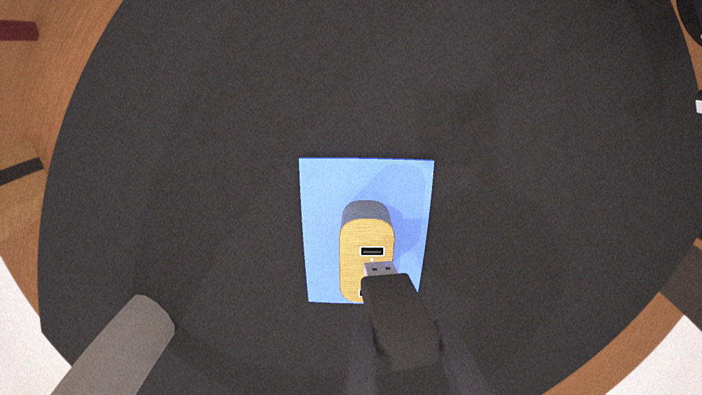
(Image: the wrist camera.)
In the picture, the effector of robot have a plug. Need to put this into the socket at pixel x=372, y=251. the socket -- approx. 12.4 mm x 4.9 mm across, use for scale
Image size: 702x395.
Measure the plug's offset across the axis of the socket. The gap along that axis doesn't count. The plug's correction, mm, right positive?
-2.0 mm
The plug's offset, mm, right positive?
2.0 mm
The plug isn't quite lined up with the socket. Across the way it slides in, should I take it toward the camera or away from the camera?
away
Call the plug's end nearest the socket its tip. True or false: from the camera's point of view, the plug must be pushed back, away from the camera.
True
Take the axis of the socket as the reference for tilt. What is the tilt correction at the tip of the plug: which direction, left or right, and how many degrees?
Right, 8.2°
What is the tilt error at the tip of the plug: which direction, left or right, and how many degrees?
Left, 8.2°
